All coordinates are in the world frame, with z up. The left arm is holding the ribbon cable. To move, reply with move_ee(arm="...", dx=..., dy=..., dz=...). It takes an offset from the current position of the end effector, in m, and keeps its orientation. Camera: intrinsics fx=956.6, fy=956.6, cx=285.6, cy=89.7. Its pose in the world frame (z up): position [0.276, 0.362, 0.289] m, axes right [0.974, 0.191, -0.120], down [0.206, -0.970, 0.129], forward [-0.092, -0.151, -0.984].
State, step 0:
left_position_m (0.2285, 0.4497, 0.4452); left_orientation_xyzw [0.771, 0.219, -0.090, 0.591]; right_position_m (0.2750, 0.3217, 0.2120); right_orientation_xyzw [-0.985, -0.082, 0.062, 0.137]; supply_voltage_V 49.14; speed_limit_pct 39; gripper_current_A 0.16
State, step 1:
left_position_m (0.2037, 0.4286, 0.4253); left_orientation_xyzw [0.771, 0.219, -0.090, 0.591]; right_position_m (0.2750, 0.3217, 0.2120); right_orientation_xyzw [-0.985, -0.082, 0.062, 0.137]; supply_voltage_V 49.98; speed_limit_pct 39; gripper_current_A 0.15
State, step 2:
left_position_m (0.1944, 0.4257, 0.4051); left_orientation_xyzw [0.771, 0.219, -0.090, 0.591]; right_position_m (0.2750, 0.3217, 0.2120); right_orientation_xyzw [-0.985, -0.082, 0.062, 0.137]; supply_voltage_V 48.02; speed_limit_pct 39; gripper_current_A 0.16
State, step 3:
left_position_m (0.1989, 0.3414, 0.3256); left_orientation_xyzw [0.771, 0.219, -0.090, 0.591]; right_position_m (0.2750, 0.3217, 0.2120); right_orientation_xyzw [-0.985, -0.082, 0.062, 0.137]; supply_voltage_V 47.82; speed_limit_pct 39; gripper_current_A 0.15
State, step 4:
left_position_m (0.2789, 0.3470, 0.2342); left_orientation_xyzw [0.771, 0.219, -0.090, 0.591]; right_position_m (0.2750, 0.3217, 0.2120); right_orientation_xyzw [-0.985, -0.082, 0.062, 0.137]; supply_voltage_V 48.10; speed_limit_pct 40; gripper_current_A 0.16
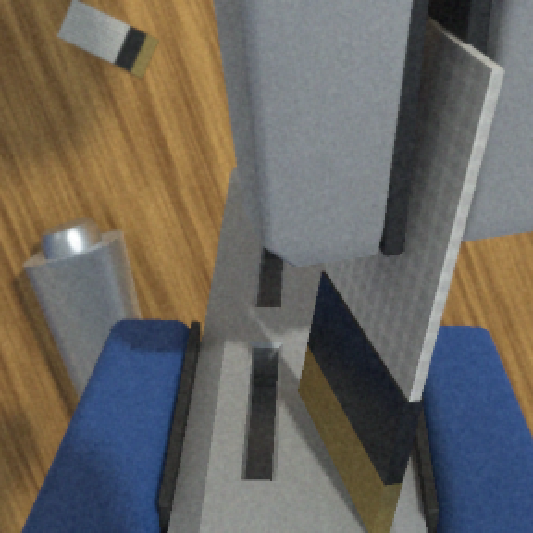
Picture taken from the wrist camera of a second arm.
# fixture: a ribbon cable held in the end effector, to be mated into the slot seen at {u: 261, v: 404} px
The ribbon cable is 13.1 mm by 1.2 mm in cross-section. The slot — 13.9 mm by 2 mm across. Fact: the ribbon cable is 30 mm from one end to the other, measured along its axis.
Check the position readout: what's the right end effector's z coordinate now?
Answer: 0.2120

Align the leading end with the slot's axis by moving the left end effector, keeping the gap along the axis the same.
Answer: move_ee(arm="left", dx=-0.0060, dy=0.0003, dz=-0.0049)

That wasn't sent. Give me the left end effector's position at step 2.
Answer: (0.1944, 0.4257, 0.4051)
